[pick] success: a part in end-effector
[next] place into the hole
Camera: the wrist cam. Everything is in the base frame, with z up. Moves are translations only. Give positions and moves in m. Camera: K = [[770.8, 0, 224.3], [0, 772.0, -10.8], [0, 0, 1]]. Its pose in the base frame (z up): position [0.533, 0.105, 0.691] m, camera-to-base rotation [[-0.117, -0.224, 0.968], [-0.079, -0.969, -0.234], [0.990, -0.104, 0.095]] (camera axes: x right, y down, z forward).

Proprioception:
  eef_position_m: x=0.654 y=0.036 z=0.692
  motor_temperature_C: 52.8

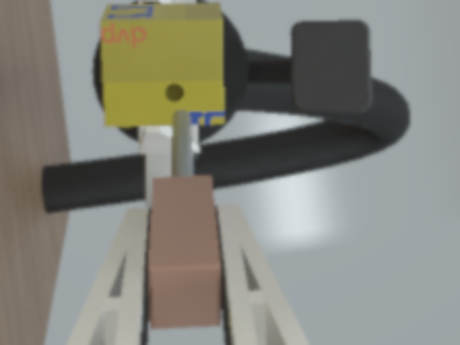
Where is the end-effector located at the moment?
x=0.654 y=0.036 z=0.692
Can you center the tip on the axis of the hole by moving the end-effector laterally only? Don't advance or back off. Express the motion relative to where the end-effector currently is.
x=0.000 y=-0.003 z=-0.002
